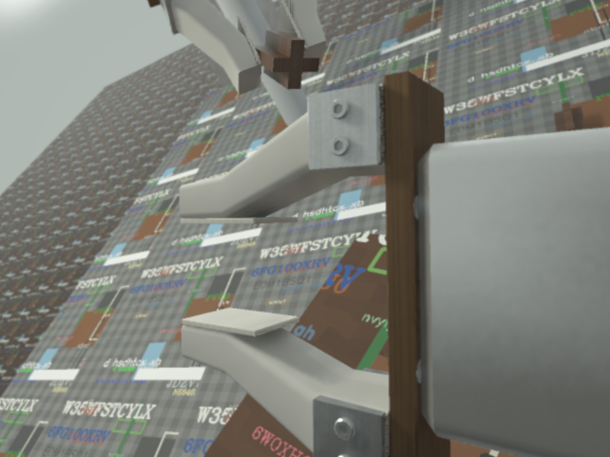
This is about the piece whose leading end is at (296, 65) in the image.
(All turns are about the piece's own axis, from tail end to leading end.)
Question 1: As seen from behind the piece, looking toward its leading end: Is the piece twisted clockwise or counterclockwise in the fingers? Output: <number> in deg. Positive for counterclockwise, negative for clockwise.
19
